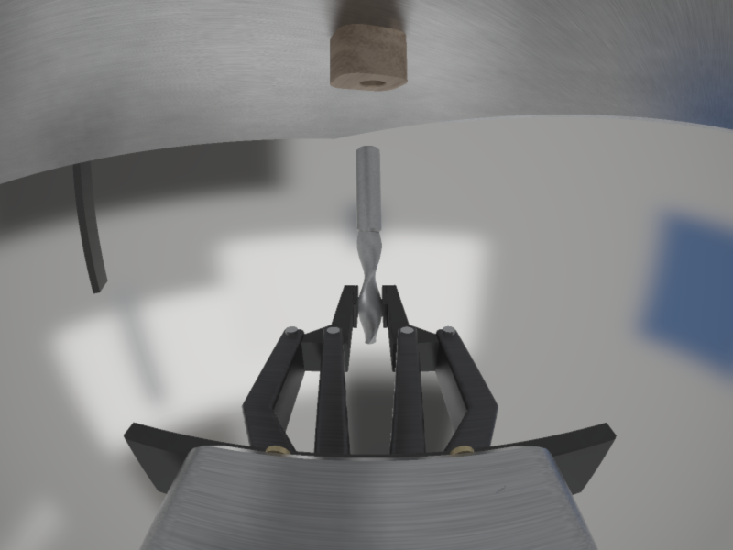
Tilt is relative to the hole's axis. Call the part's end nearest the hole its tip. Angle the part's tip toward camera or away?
toward
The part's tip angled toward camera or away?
away
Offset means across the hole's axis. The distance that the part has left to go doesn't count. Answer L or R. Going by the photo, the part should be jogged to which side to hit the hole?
R
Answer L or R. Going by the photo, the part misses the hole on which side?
L
